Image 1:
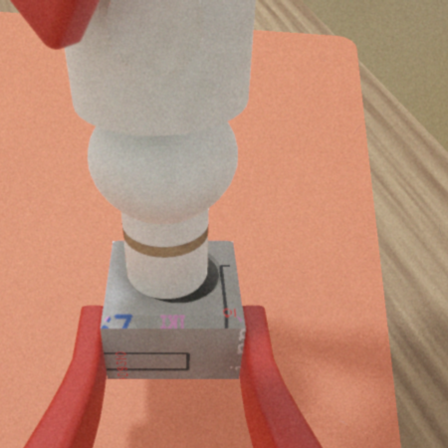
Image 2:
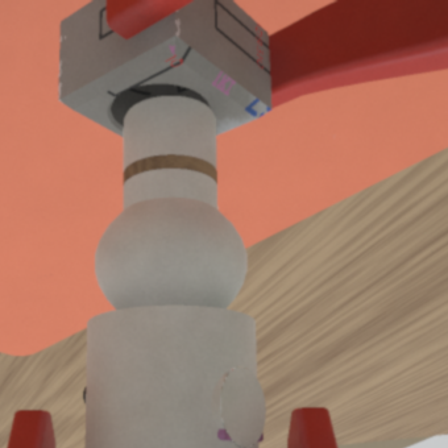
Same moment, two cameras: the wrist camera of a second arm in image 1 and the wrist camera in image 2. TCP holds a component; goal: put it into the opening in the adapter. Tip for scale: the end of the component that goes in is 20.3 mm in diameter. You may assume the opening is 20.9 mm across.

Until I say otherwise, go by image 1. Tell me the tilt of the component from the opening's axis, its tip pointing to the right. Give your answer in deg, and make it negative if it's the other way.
1

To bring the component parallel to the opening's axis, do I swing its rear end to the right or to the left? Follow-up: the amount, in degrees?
1 deg right

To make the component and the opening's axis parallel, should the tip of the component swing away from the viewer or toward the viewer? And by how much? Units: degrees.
1 deg away

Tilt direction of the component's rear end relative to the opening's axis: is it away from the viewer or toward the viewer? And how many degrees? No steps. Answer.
1 deg away

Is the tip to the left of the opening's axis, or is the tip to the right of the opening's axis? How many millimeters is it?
2.8 mm left

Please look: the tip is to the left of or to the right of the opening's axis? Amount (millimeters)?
2.8 mm left
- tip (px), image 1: [167, 272]
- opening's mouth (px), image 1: [178, 272]
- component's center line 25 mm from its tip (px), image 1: [164, 187]
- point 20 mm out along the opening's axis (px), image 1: [178, 207]
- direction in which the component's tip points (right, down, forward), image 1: [0.02, 0.78, 0.63]
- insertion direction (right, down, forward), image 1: [0.00, 0.76, 0.65]
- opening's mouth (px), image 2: [158, 113]
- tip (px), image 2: [169, 119]
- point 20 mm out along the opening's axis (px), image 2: [159, 199]
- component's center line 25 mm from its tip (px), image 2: [170, 227]
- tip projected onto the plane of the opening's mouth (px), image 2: [169, 117]
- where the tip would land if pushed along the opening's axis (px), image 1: [167, 273]

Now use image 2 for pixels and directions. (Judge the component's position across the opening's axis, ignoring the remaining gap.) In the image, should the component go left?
Yes

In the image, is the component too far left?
No

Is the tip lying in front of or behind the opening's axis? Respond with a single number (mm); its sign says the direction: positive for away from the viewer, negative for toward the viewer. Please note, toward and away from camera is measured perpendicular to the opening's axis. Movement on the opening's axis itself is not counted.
1.6
